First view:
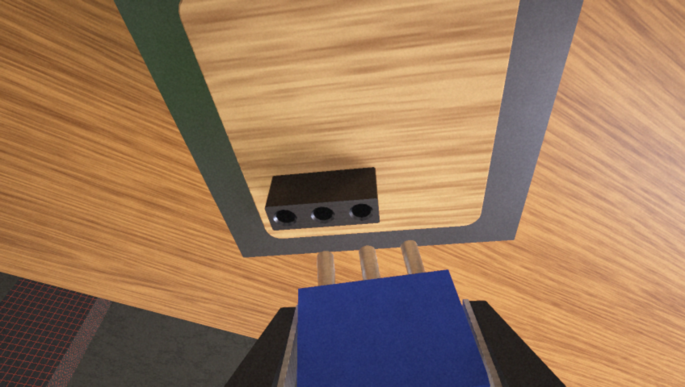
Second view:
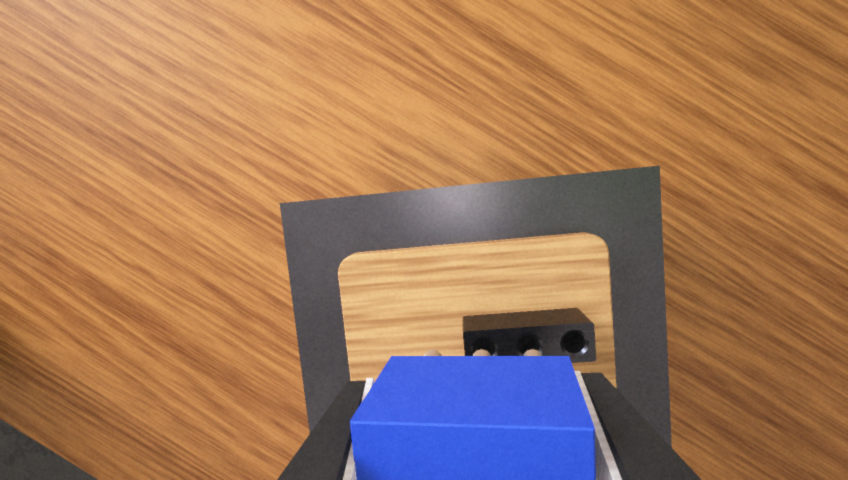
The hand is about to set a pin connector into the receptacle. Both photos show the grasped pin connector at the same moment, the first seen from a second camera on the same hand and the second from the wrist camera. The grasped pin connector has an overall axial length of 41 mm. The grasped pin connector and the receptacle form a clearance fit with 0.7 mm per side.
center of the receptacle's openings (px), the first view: (322, 215)
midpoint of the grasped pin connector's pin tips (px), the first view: (366, 251)
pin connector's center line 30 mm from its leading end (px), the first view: (384, 354)
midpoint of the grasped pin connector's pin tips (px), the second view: (482, 358)
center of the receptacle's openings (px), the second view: (529, 346)
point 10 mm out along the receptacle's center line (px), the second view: (535, 360)
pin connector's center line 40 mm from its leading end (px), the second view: (469, 459)
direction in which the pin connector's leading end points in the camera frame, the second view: [0.18, -0.14, 0.98]
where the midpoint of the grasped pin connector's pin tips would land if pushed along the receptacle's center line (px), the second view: (479, 340)
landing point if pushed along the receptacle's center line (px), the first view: (365, 217)

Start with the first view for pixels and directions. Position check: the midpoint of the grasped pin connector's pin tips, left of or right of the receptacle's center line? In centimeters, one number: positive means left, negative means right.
-1.3

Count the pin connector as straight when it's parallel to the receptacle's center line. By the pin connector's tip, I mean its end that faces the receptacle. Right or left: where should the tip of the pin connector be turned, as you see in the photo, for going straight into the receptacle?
right

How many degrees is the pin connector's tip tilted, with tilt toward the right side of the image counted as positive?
-6°

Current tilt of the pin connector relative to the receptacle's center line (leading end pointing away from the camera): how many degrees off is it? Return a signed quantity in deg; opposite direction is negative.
+2

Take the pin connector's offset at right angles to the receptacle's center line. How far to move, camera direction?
1 mm toward the camera.

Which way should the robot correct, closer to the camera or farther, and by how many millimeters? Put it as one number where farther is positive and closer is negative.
-1 mm

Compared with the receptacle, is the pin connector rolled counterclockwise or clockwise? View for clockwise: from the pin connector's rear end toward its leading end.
clockwise
